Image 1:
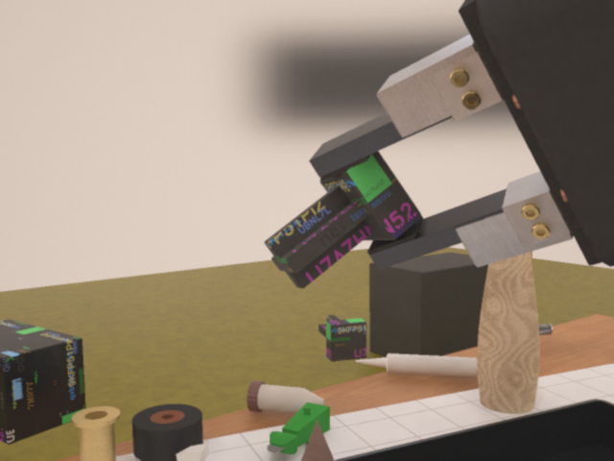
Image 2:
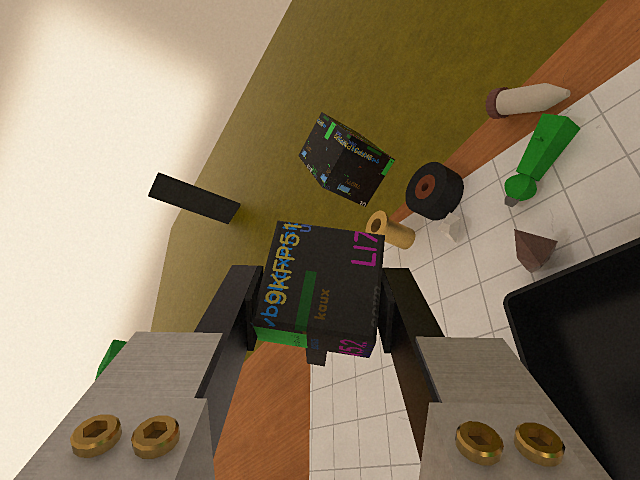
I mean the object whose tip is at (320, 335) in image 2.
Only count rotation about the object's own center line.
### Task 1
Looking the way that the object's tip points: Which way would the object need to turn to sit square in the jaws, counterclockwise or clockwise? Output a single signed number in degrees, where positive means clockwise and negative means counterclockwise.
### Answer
-8
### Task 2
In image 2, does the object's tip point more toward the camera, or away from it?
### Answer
away
